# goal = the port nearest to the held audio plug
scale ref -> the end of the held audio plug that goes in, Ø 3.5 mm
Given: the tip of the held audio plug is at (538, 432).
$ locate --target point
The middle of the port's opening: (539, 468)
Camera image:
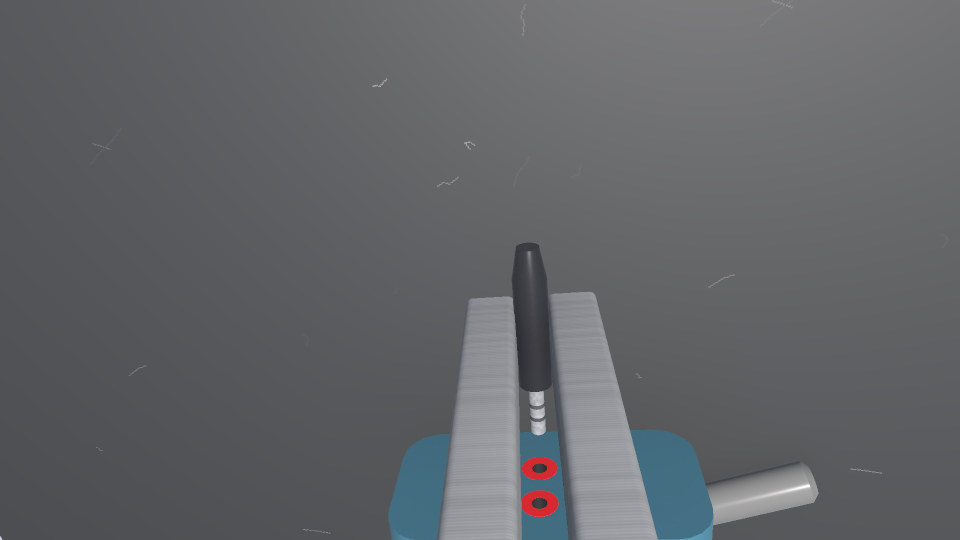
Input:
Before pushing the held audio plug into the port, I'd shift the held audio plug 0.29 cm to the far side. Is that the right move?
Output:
Yes. It's already straight, so go ahead.
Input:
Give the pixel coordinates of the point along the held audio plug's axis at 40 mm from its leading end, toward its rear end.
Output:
(529, 281)
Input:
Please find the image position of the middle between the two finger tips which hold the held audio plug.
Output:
(532, 326)
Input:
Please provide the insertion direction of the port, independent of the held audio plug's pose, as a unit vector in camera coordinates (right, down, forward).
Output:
[0.08, 0.91, 0.40]
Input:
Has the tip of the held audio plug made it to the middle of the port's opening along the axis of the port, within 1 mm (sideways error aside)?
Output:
No
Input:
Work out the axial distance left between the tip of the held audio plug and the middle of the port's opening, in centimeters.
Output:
1.31 cm
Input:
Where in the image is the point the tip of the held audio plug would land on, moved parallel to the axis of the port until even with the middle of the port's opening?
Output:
(541, 475)
